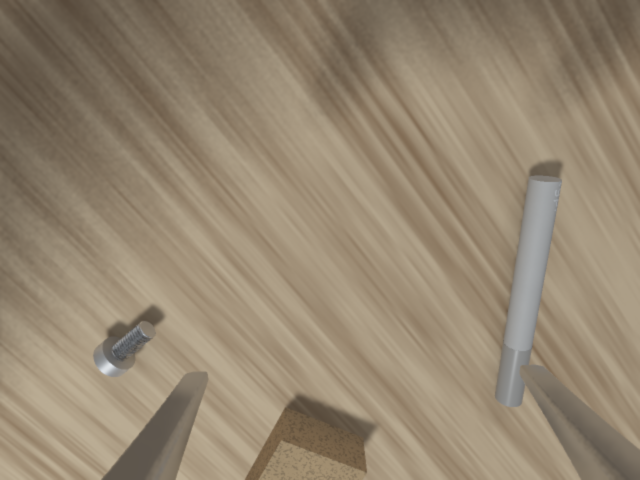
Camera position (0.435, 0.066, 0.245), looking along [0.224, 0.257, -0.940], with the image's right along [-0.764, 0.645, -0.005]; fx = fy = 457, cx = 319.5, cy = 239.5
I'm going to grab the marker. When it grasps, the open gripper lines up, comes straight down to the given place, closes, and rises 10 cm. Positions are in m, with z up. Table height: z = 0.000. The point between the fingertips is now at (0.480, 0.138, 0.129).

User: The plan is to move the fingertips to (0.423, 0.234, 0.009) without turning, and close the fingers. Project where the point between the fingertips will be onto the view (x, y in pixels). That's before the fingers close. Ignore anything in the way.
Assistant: (525, 298)

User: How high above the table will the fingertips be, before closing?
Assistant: 0.009 m

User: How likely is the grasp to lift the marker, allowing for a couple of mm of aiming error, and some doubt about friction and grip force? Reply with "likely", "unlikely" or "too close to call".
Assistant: too close to call

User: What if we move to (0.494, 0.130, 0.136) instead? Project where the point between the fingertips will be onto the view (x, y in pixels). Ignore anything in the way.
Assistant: (308, 398)

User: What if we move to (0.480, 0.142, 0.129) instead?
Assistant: (370, 381)

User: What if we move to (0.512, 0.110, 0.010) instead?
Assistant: (265, 237)

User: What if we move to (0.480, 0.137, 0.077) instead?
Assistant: (350, 292)
